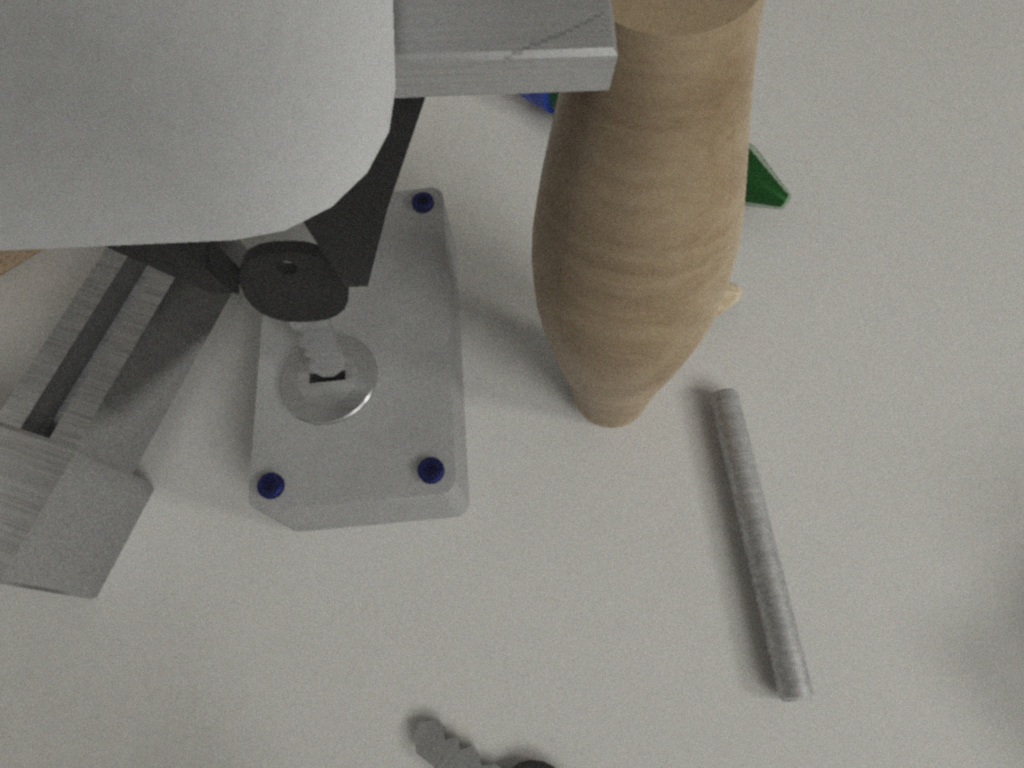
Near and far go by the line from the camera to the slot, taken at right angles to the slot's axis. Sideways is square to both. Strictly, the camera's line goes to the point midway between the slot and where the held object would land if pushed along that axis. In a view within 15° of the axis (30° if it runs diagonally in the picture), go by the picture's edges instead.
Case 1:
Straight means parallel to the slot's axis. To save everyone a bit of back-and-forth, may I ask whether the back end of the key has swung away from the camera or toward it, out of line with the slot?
Away
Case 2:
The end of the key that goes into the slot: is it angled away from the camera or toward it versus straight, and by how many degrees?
Toward the camera, 5.5°
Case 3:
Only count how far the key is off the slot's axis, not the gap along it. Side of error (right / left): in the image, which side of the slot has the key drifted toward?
Right
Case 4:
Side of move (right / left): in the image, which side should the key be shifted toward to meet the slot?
Left
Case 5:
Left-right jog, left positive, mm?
0.8 mm
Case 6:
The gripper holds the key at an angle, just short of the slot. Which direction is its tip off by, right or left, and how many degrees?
Left, 10.3 degrees
